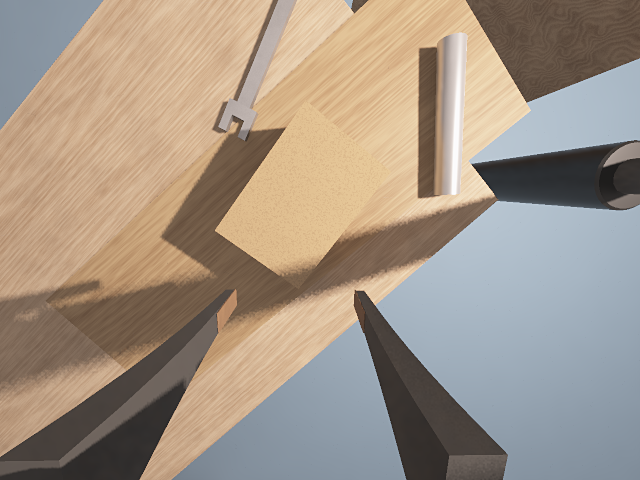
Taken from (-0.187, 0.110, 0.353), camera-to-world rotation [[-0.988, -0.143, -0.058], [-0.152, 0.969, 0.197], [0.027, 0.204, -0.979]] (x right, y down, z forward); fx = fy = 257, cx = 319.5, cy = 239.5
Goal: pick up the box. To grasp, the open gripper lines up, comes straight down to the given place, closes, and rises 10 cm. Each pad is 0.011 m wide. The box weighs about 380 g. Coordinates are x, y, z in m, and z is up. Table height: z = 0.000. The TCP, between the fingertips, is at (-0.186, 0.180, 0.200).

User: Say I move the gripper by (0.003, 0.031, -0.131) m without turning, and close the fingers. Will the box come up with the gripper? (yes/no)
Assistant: no

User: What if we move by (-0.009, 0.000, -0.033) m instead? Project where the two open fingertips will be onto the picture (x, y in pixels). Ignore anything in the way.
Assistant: (260, 280) and (358, 281)

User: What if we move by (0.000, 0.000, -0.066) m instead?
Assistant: (258, 265) and (342, 266)

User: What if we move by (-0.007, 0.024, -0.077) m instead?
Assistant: (265, 287) and (344, 287)

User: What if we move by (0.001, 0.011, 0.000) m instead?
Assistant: (234, 312) and (350, 313)

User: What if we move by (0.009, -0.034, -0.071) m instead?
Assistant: (253, 225) and (338, 226)

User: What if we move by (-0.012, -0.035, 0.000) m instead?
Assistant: (261, 245) and (383, 247)

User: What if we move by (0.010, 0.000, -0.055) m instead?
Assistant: (243, 268) and (331, 268)

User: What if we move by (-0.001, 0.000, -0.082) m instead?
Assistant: (262, 260) and (341, 261)
